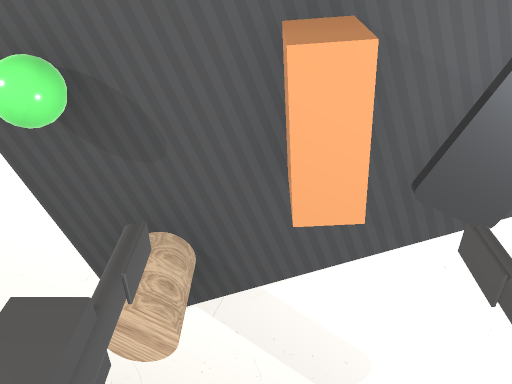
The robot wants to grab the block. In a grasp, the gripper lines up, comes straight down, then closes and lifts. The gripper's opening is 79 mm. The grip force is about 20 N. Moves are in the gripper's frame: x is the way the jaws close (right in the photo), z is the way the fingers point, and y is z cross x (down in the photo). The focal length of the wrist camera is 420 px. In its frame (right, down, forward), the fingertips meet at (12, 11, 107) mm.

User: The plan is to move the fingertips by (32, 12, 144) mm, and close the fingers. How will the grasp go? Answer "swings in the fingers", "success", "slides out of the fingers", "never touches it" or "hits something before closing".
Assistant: success

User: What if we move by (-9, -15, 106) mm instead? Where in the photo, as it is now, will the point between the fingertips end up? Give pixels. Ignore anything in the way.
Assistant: (267, 64)

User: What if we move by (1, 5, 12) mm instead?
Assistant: (303, 224)

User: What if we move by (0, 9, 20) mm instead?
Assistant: (297, 219)

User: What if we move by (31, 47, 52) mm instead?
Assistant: (363, 249)
